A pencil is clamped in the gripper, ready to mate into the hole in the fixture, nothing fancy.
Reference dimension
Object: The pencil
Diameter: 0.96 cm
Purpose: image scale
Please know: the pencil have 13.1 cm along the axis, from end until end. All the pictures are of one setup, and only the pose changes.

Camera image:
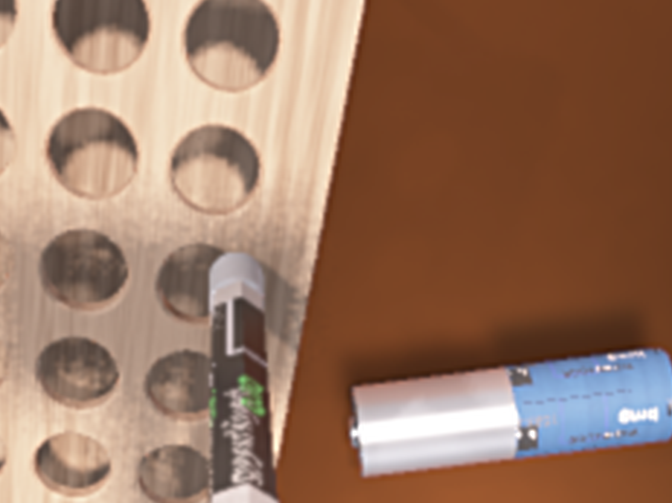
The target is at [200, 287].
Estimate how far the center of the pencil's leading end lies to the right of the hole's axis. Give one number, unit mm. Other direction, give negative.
6.5
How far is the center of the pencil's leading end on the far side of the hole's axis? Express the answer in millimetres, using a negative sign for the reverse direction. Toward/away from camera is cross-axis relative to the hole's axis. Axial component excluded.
-3.0
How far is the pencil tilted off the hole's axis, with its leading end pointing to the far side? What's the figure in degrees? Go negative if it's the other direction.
0.0

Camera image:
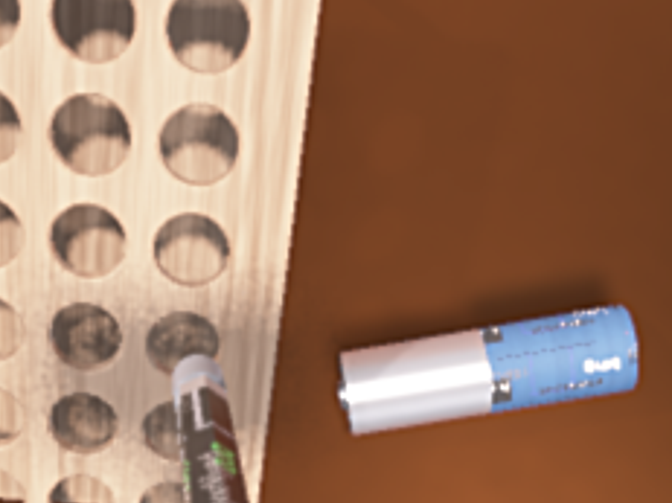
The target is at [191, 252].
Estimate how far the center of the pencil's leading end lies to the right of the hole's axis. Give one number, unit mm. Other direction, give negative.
2.6
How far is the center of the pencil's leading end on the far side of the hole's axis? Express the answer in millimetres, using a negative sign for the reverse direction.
13.6
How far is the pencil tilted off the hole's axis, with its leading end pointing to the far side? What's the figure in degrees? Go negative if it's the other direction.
8.6

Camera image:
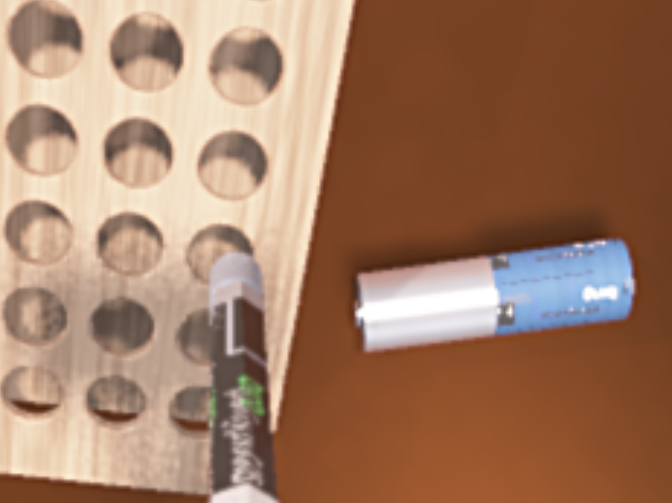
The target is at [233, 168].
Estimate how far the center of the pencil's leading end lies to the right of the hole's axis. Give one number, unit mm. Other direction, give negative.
0.0
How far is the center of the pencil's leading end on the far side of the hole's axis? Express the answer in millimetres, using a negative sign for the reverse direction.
0.0
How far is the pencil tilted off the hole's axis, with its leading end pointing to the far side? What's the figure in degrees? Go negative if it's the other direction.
0.0

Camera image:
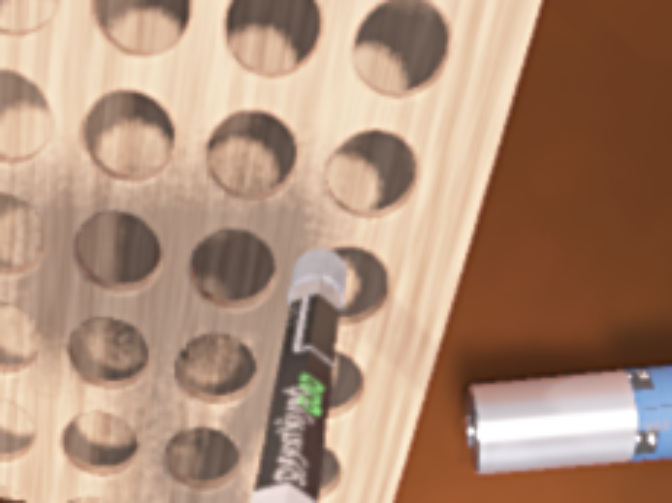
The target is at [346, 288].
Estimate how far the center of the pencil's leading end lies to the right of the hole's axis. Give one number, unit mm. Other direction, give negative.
-4.4
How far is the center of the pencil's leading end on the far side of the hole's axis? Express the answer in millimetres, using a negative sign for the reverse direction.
-5.9
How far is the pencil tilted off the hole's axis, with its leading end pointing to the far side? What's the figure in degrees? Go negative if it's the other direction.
1.9

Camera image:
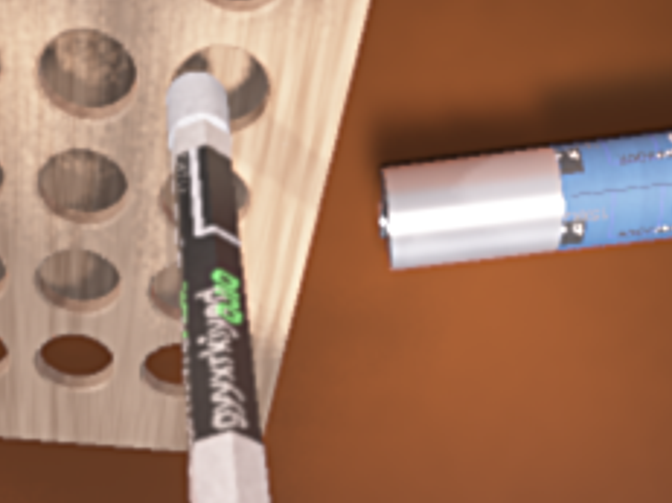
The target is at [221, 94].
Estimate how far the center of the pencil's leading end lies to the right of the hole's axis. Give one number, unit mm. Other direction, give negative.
-4.1
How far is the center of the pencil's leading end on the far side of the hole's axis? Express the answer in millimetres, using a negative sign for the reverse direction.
0.1
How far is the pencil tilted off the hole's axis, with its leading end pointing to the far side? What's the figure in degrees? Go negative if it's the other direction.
-0.2

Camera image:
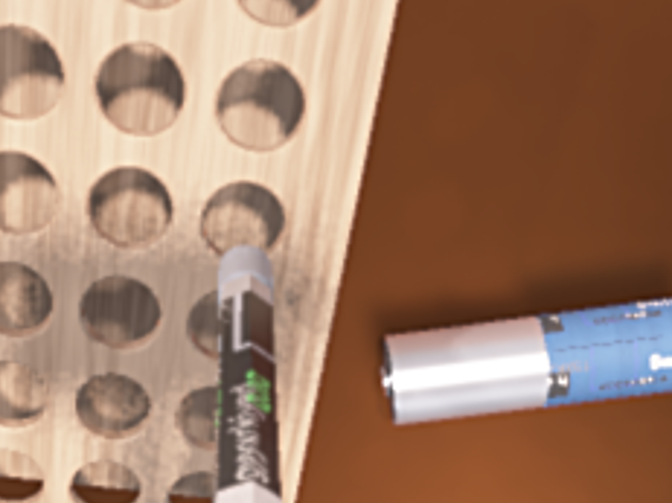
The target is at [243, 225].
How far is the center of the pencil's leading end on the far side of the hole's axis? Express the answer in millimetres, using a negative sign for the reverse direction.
3.6
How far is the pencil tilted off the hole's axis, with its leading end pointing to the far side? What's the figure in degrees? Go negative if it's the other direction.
-0.7
